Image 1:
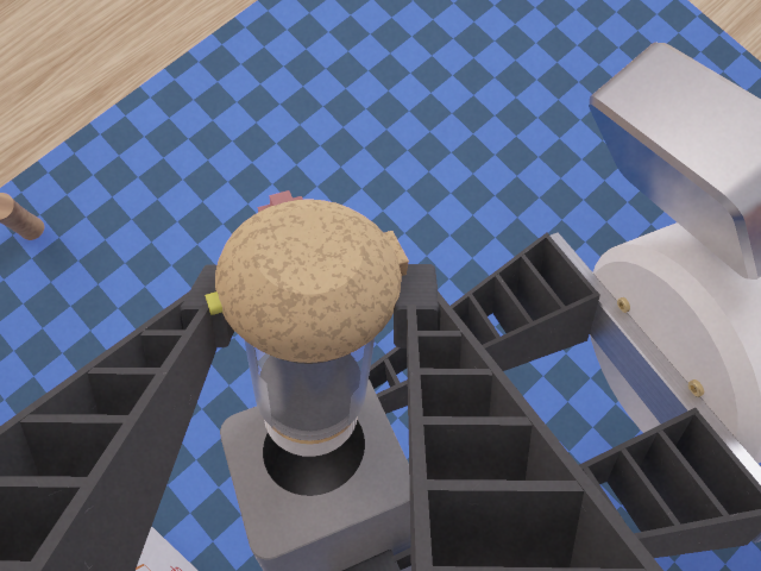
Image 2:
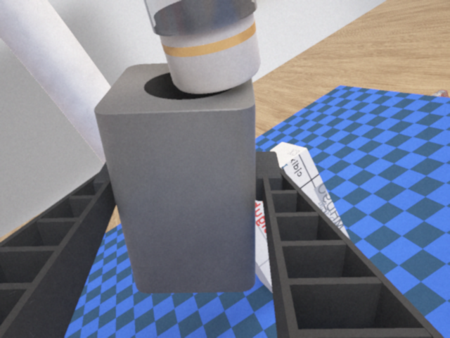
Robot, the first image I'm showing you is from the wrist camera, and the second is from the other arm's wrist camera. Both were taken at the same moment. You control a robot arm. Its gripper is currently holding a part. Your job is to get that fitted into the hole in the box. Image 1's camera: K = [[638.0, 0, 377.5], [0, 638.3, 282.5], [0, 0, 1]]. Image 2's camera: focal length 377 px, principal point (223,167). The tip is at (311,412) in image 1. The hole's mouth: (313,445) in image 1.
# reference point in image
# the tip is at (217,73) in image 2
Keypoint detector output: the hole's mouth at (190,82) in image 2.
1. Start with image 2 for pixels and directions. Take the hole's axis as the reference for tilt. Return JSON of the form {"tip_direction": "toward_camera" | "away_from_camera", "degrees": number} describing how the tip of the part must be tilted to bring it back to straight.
{"tip_direction": "toward_camera", "degrees": 4}
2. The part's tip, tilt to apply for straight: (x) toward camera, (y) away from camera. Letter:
x
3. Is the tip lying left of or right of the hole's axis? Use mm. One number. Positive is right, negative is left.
8
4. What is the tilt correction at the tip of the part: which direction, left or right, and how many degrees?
Left, 9°
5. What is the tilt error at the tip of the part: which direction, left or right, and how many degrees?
Right, 9°
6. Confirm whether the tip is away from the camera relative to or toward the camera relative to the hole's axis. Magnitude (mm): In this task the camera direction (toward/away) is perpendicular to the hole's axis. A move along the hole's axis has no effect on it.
toward, 3 mm
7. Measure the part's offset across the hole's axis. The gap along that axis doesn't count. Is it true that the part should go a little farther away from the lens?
Yes
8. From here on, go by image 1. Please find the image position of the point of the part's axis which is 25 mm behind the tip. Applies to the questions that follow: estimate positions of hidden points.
(310,368)
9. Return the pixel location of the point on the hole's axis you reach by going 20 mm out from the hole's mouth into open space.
(302,406)
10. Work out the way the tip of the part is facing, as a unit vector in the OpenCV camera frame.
[-0.08, 0.56, 0.82]
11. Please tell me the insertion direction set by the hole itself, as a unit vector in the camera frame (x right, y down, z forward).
[0.05, 0.65, 0.75]
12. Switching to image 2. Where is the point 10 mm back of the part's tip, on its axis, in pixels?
(209,37)
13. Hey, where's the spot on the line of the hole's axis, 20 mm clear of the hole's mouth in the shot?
(183,6)
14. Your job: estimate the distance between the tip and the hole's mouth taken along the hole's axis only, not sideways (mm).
3 mm
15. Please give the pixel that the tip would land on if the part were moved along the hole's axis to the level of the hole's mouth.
(217,84)
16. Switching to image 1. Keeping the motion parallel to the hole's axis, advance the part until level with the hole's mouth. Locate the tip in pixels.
(312,417)
